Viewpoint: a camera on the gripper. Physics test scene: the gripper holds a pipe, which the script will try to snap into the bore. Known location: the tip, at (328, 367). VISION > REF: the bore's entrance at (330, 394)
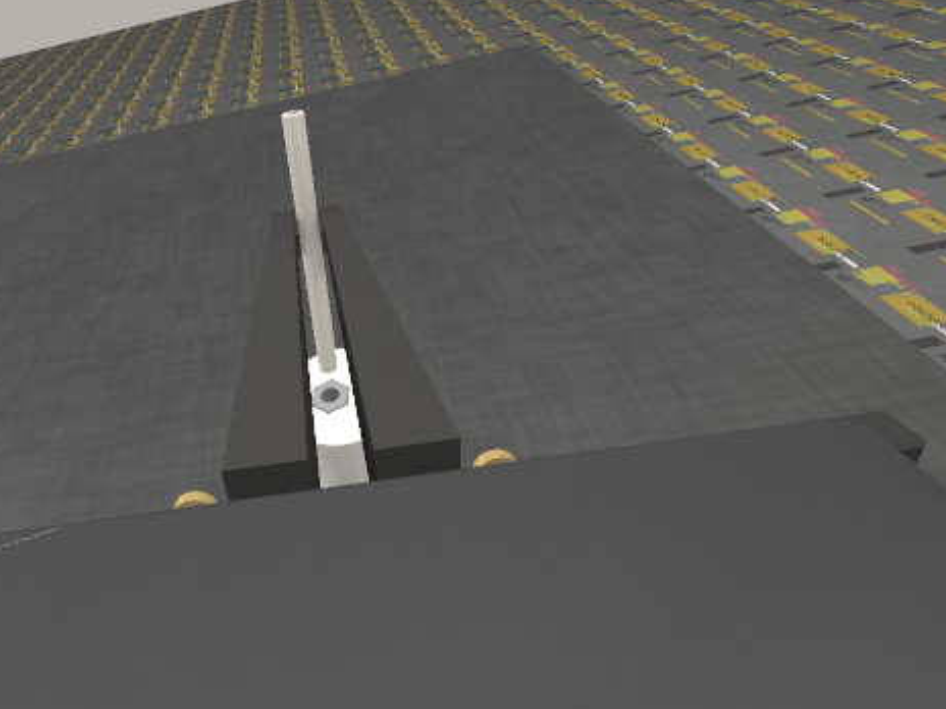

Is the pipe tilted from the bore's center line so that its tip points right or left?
left
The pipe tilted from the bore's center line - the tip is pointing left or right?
left
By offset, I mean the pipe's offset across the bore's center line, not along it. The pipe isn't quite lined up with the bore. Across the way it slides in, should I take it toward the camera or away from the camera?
toward
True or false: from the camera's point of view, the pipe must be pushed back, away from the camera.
False
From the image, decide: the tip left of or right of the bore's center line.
right
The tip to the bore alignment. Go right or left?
left
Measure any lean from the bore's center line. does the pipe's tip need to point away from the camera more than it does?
yes
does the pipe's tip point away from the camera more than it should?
no
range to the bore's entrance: 19.8 cm
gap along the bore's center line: 10.8 mm
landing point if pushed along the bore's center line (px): (334, 388)
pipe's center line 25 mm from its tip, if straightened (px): (312, 312)
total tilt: 11 deg
